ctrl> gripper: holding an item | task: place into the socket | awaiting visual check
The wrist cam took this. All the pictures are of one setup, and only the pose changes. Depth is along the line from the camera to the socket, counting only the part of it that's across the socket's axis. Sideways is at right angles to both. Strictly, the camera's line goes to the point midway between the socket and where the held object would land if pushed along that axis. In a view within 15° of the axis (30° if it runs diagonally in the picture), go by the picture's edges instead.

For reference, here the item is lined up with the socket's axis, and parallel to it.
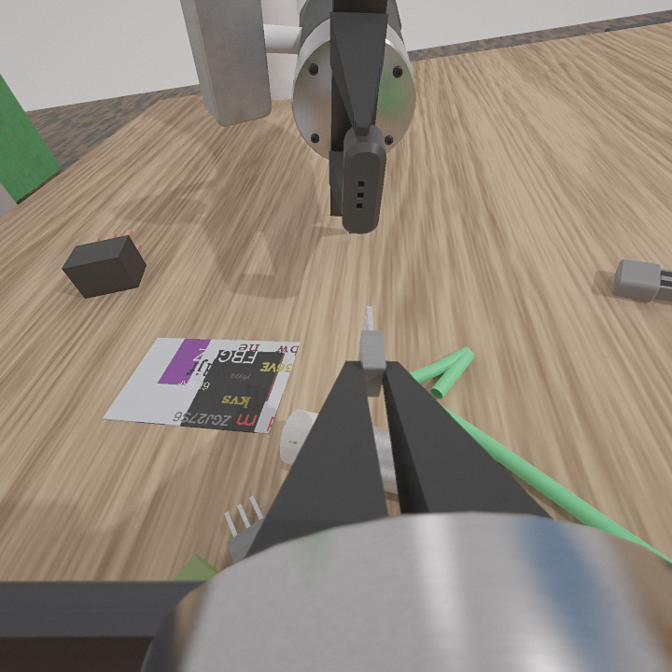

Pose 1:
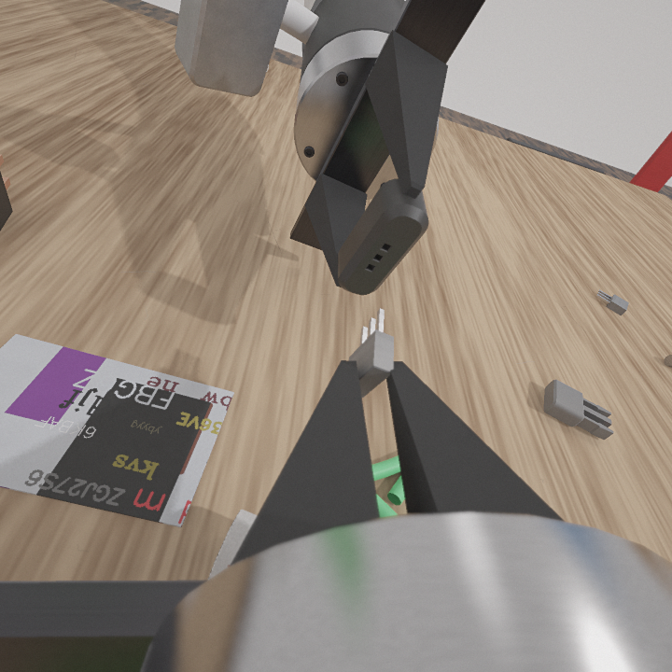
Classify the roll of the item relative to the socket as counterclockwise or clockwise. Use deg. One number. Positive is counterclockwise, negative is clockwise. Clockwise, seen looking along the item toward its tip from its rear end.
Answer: 0
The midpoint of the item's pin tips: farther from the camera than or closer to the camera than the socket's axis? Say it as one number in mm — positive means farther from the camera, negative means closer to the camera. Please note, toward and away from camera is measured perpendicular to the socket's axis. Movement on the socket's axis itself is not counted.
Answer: 4.5
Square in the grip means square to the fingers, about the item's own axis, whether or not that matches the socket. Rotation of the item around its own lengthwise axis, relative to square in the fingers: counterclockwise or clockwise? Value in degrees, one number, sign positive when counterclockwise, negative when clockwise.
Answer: -25
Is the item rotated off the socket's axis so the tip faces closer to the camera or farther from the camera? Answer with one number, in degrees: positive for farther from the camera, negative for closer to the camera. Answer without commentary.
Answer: 3
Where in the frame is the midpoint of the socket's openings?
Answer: [378, 258]
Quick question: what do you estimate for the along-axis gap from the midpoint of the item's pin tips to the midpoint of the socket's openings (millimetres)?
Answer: 22.8 mm

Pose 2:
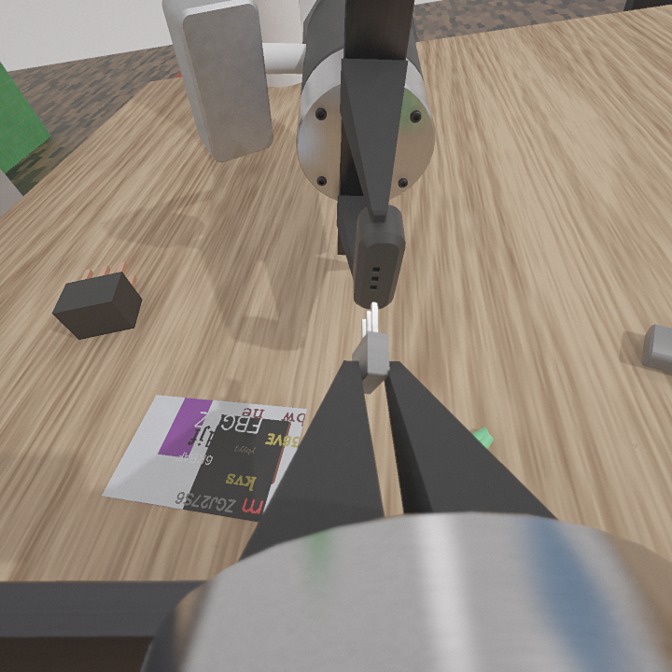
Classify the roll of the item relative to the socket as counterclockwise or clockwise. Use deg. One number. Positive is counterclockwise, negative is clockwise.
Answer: -12
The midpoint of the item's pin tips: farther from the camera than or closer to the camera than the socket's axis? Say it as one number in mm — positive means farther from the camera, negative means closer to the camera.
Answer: -14.2
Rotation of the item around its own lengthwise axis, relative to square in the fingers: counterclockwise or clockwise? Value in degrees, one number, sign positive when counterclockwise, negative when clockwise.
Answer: -12
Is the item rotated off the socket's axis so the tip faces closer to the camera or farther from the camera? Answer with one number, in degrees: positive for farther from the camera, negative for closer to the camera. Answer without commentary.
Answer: -5
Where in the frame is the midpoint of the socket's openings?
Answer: [374, 279]
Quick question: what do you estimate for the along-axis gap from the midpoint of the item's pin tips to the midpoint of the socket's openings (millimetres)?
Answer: 24.8 mm

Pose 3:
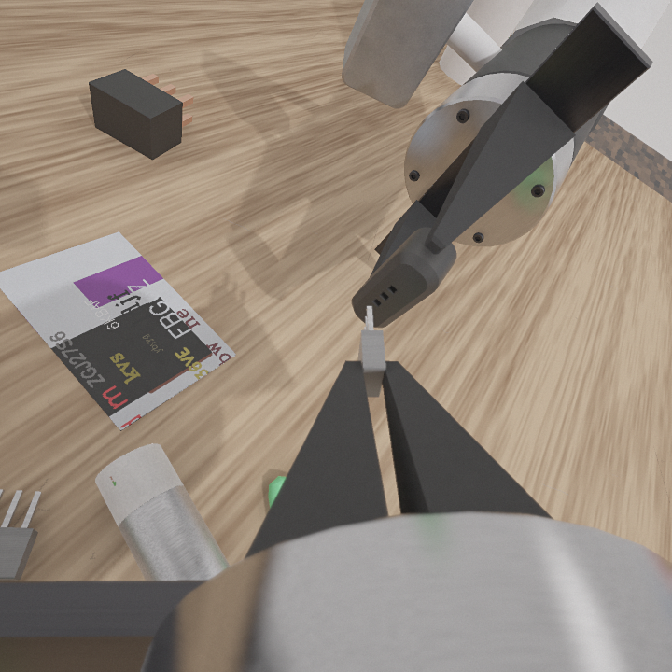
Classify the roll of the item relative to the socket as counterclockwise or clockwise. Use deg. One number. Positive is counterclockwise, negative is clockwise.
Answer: 26
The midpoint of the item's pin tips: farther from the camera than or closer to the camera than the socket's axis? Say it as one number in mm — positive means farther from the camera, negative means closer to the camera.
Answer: 0.1
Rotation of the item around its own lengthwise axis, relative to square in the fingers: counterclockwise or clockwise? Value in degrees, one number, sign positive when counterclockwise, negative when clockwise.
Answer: 0
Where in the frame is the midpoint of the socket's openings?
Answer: [384, 296]
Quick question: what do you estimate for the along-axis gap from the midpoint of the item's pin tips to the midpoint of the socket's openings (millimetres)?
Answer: 10.9 mm

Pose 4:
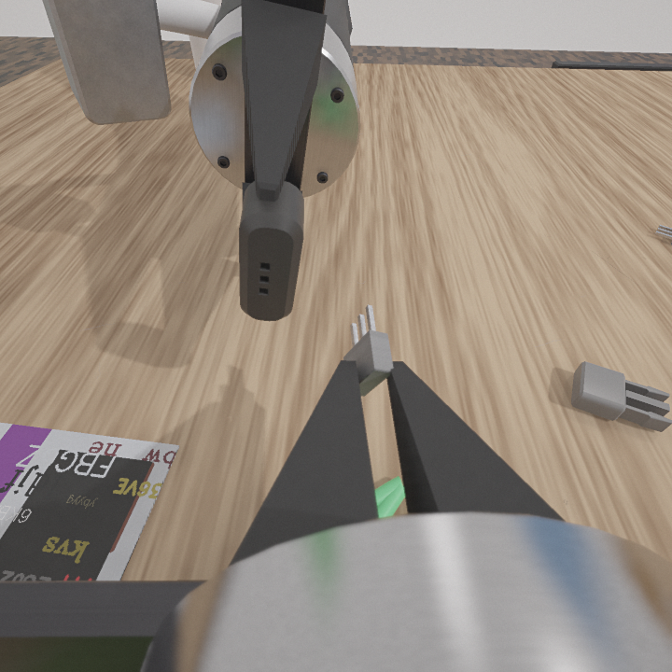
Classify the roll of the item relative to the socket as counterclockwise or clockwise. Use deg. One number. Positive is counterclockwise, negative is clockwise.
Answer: -15
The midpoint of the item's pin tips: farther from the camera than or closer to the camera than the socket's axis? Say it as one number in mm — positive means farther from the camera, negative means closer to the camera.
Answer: 14.7
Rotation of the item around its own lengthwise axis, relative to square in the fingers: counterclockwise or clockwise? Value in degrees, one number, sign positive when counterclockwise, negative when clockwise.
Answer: -24
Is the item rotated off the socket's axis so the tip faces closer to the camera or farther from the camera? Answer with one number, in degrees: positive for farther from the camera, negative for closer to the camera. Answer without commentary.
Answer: -2
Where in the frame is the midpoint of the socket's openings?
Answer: [264, 279]
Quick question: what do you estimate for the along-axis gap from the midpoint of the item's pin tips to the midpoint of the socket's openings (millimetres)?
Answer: 1.2 mm

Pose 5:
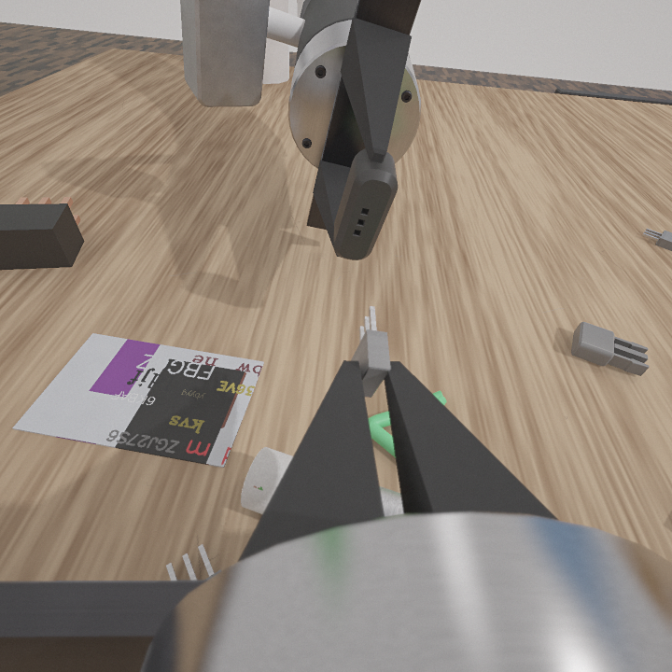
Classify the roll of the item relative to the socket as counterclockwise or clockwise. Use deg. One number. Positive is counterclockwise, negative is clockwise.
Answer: 0
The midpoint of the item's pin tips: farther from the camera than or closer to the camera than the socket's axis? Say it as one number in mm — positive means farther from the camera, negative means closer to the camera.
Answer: 0.4
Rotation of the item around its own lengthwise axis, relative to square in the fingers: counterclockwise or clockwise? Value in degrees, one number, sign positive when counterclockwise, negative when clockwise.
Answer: -13
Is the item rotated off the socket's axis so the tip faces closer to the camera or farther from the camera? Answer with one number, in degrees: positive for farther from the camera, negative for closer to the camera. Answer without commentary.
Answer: 0
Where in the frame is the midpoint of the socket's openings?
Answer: [361, 222]
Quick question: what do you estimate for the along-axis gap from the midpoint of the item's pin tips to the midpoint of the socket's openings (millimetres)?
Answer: 46.0 mm

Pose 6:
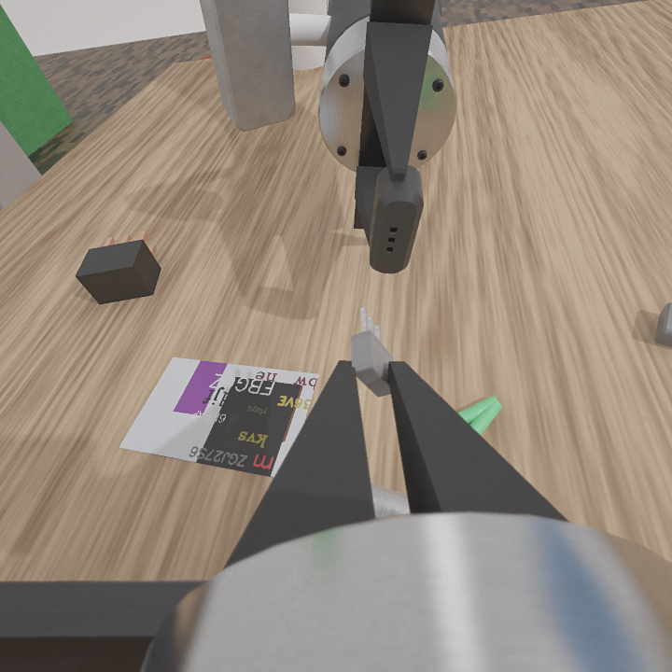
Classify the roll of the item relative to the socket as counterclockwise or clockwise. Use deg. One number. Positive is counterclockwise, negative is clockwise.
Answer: 31
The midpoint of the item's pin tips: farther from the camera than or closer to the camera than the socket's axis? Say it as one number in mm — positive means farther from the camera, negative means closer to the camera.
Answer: -6.6
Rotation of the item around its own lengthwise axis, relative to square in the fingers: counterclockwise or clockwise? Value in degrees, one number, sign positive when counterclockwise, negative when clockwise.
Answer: 31
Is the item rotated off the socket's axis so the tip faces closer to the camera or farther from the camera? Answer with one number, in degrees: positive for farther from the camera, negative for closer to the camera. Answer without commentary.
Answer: 5
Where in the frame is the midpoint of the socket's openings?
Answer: [391, 240]
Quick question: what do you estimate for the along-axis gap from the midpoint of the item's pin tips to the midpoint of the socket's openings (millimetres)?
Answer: 39.4 mm

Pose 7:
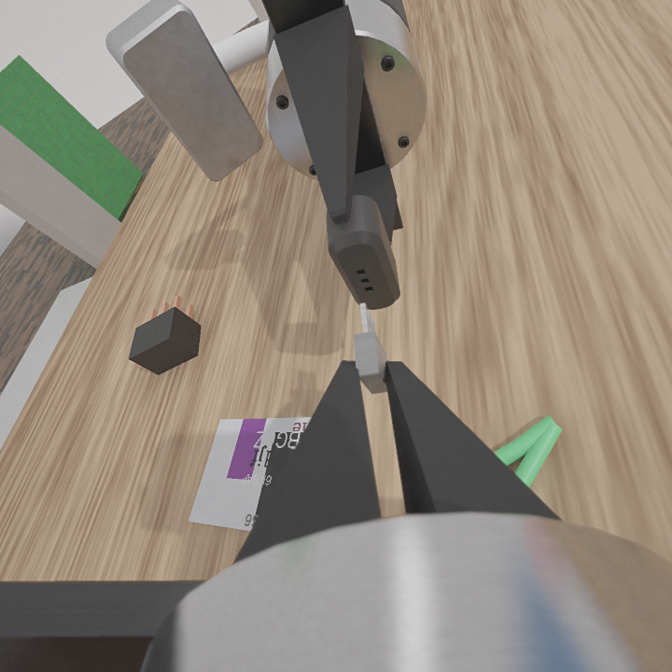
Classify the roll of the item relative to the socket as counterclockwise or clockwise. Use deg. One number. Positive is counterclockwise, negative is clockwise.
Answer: 0
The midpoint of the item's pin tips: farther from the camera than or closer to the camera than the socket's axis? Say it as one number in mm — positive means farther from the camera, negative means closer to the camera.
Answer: -0.4
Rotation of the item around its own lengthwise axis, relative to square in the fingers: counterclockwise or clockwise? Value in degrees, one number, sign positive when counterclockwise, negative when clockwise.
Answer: 20
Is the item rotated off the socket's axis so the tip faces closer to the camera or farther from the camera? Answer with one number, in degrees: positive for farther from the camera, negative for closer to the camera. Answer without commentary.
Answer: 0
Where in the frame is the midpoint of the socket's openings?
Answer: [364, 281]
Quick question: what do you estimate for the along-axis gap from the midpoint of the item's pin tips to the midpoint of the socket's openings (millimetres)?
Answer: 11.7 mm
